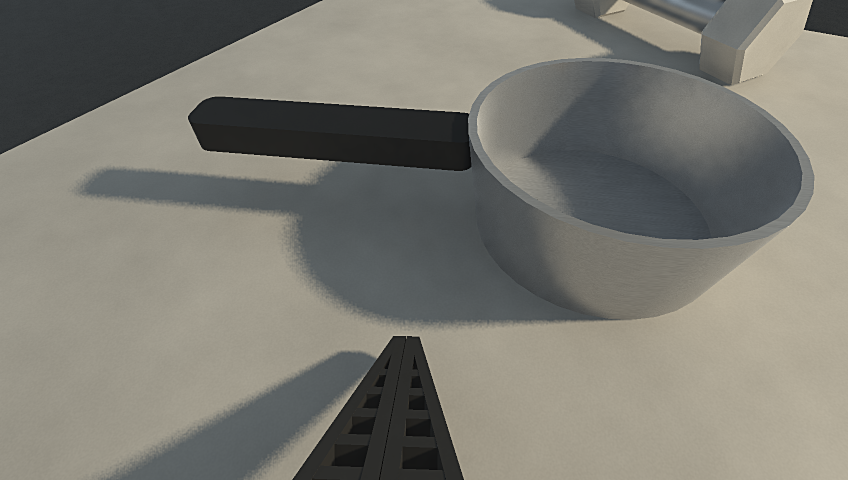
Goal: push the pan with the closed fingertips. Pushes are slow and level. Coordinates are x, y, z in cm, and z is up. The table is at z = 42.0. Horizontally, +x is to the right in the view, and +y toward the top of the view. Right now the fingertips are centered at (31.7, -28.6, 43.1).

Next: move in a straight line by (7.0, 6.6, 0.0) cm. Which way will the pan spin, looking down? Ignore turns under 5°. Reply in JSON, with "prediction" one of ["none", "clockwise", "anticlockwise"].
{"prediction": "none"}

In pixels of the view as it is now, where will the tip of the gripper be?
(565, 208)
